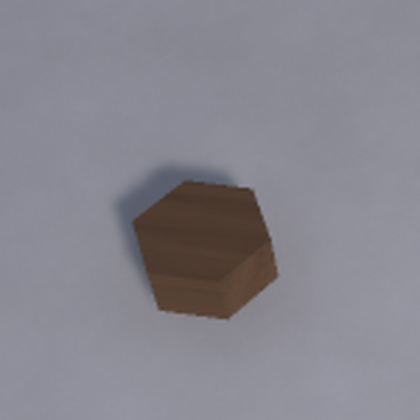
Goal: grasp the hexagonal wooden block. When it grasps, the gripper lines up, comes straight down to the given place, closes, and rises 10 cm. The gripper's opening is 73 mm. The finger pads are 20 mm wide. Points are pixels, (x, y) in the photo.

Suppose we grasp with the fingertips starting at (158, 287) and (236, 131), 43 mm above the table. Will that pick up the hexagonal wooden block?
No
